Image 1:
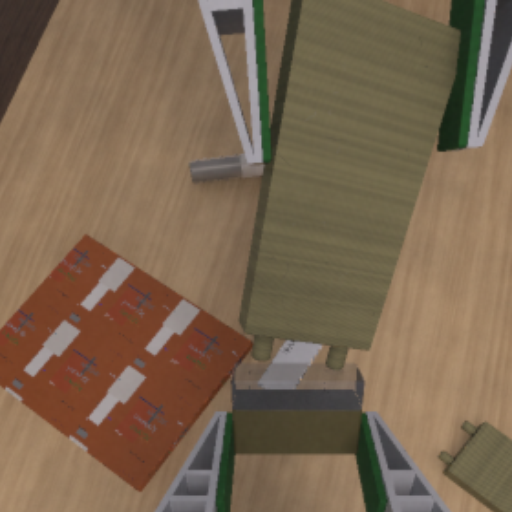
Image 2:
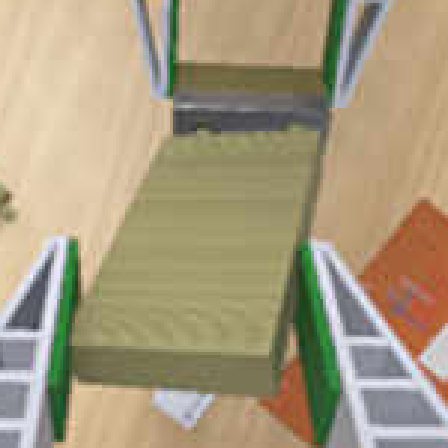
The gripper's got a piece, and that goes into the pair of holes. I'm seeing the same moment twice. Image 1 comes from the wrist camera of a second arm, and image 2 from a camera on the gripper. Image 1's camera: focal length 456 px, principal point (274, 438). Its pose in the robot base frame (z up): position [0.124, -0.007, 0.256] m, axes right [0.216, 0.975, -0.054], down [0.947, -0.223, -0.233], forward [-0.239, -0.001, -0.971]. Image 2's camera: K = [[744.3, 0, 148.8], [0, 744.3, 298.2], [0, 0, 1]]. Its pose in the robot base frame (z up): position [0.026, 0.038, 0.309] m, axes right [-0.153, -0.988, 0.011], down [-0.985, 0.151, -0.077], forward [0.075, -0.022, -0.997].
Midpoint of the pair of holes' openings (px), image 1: (296, 371)
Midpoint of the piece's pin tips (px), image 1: (297, 363)
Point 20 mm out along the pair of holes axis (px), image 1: (298, 302)
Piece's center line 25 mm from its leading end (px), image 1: (319, 273)
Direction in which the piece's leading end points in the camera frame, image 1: [-0.20, 0.86, 0.47]
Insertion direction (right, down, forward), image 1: [0.00, 0.87, 0.49]
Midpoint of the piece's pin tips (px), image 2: (249, 135)
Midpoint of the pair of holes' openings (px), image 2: (248, 137)
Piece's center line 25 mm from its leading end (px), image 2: (228, 194)
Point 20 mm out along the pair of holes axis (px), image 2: (250, 183)
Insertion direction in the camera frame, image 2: [0.08, -0.68, 0.73]
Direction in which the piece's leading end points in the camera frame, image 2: [0.27, -0.66, 0.70]
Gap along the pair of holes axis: 3.5 mm
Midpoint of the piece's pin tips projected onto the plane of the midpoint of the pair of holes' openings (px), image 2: (249, 128)
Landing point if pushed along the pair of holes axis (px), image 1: (297, 374)
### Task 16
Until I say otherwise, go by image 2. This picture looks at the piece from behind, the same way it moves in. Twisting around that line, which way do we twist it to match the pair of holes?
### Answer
Clockwise.
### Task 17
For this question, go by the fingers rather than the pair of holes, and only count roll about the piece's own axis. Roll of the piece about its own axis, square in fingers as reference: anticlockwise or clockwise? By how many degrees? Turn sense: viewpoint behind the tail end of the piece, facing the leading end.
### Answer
Anticlockwise, 13°
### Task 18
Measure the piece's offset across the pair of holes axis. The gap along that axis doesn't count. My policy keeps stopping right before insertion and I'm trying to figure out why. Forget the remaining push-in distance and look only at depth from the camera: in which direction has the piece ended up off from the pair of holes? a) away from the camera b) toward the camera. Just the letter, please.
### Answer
b
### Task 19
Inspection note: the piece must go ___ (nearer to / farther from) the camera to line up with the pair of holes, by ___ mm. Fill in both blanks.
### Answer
Farther from, 2.6 mm
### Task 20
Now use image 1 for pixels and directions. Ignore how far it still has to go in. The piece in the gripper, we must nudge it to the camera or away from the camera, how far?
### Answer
Away from the camera, 2.6 mm.
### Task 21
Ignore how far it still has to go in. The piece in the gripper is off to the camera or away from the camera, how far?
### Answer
To the camera, 2.6 mm.
